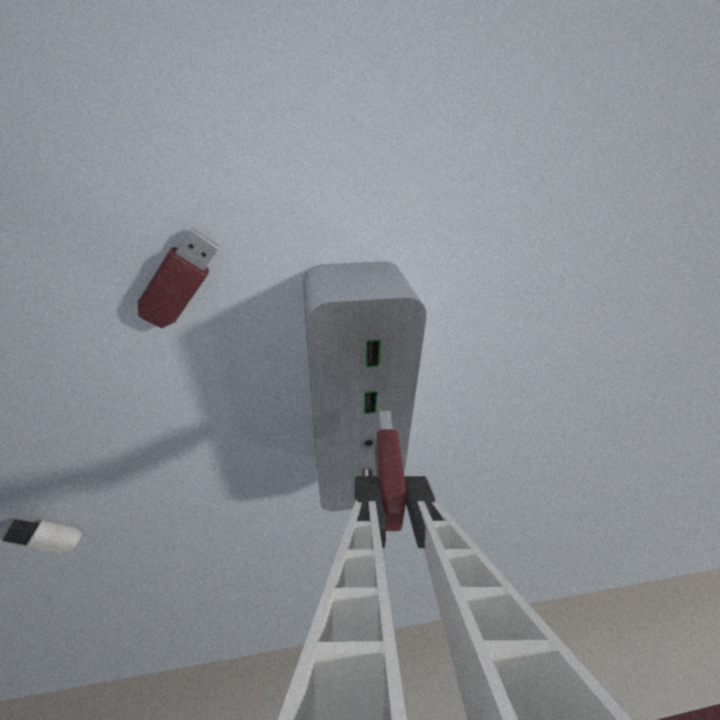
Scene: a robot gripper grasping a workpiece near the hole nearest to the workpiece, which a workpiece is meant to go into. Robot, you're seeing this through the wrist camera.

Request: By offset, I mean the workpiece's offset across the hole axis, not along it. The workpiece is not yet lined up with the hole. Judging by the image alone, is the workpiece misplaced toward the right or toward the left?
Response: Toward the right
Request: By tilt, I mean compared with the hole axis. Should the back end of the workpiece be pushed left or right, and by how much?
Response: Right, 9°
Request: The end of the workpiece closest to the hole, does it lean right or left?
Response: It leans right.
